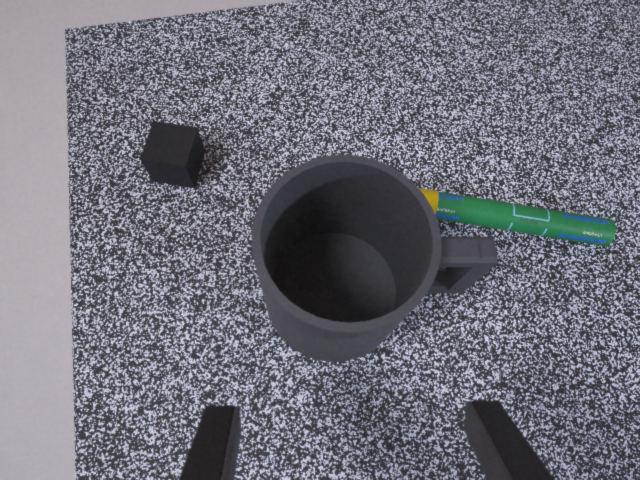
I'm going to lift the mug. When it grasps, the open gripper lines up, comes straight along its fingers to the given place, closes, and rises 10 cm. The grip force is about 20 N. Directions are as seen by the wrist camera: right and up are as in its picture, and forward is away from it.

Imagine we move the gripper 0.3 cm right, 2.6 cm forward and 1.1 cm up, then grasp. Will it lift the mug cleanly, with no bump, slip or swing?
No.
